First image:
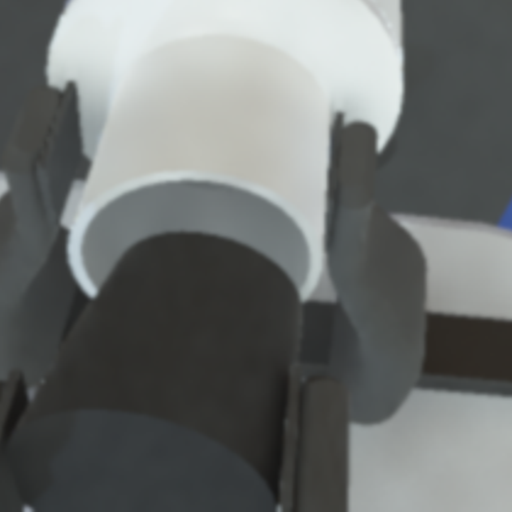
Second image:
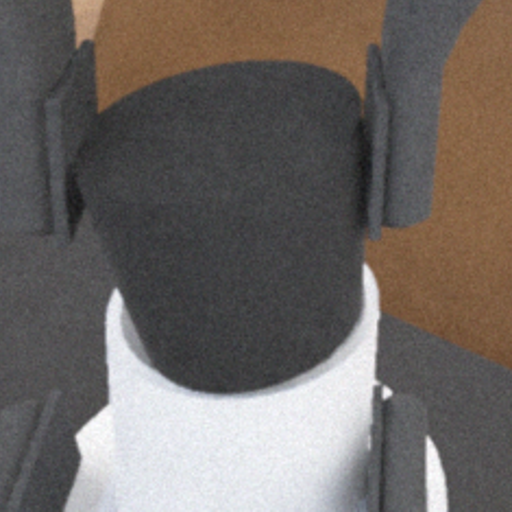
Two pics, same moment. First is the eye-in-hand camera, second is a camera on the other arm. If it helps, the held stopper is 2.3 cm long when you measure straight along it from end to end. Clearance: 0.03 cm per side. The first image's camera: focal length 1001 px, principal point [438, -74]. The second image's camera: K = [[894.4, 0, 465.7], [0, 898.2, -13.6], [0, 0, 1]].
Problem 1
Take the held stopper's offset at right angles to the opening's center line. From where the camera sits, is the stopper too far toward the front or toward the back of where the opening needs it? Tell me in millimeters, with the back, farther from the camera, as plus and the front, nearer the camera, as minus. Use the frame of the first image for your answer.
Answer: +4.1 mm
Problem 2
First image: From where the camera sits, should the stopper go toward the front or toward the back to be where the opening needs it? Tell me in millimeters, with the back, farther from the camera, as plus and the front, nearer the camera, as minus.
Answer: -4.1 mm
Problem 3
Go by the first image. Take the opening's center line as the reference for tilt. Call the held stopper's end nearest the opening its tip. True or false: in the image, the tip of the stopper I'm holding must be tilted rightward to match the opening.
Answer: False
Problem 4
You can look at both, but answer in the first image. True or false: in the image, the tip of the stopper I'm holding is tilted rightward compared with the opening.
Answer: True
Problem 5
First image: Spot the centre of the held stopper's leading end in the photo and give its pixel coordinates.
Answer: [208, 297]
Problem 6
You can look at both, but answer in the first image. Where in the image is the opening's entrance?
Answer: [197, 259]
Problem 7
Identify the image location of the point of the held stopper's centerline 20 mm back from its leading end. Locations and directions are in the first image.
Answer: [150, 461]
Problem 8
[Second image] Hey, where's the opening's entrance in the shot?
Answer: [247, 299]
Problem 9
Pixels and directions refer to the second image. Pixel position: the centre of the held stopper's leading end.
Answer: [256, 311]
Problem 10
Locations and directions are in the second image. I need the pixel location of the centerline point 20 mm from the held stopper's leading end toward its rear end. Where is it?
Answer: [226, 149]
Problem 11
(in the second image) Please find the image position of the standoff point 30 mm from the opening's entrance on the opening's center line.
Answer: [249, 54]
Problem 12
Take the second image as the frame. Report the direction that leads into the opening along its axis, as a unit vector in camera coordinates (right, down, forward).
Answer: [-0.09, 0.94, 0.33]
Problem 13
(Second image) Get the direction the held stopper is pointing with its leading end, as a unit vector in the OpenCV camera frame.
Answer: [0.06, 0.93, 0.36]
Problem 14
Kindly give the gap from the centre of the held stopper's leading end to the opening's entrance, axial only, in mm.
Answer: 1.9 mm
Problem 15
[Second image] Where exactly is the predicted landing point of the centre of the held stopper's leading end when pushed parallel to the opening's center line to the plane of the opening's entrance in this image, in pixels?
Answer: [256, 325]
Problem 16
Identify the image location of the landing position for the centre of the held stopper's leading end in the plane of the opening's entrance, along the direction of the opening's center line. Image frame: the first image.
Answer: [210, 283]
